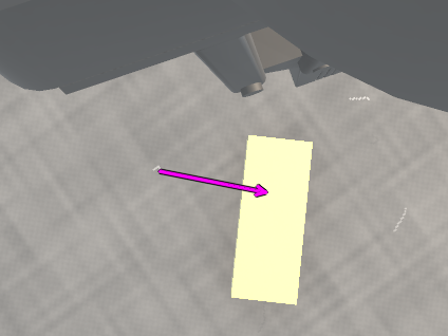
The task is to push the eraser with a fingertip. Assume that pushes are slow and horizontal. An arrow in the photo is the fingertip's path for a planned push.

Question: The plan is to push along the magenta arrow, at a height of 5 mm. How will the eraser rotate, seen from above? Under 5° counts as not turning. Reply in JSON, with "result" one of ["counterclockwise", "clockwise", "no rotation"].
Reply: {"result": "clockwise"}
